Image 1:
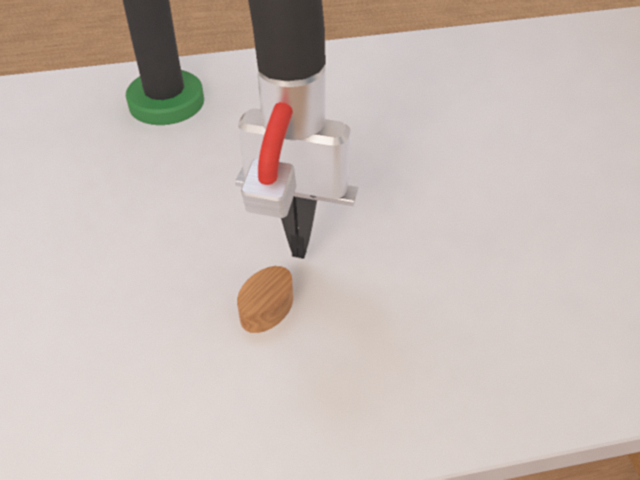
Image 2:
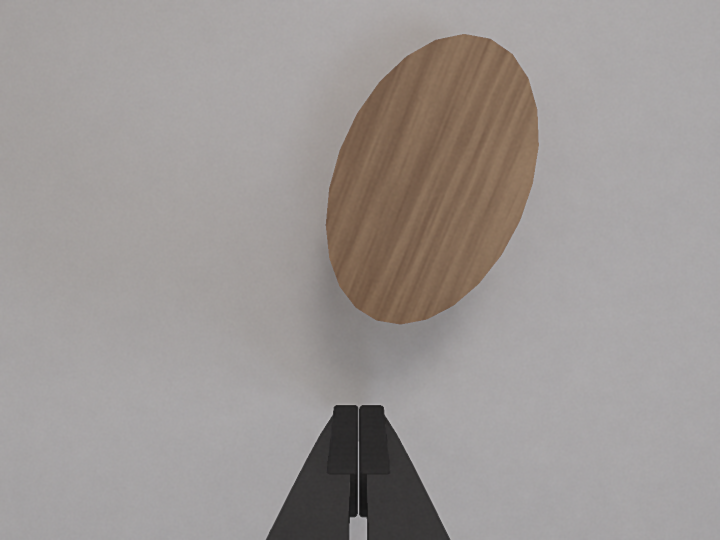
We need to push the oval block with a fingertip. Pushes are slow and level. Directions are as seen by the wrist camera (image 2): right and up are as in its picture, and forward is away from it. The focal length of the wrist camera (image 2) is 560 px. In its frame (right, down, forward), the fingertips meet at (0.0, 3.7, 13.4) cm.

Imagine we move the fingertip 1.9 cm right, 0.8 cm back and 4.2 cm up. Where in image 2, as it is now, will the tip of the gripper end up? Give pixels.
(442, 246)

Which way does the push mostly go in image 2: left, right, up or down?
up

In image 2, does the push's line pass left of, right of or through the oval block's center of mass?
Right of it

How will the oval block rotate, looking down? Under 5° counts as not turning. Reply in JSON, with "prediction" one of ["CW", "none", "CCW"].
{"prediction": "CCW"}

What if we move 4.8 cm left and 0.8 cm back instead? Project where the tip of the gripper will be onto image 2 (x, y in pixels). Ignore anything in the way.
(146, 433)

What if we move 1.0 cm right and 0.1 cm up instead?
(402, 420)

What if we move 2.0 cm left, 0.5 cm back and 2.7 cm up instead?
(272, 313)
